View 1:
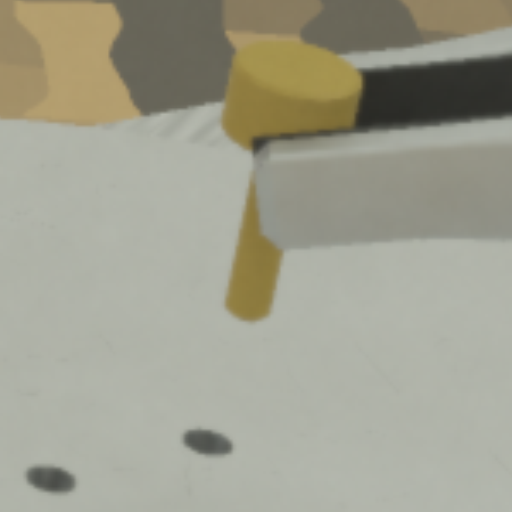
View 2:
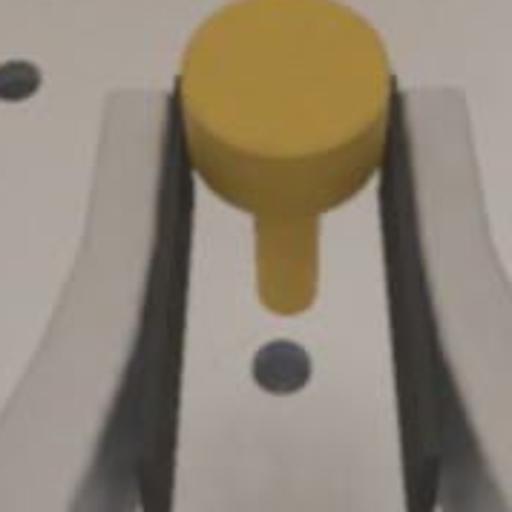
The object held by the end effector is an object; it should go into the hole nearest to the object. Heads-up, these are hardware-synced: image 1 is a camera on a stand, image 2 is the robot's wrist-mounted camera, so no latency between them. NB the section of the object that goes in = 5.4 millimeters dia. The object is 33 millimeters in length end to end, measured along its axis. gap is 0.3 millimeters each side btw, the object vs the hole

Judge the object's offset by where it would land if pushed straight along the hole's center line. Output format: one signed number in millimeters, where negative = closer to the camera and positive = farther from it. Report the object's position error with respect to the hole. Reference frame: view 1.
1
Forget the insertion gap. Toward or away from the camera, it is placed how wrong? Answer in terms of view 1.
Too far away from the camera
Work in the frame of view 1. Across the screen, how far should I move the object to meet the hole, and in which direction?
1 mm to the left
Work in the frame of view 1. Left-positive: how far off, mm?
-1 mm
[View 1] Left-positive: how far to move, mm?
1 mm
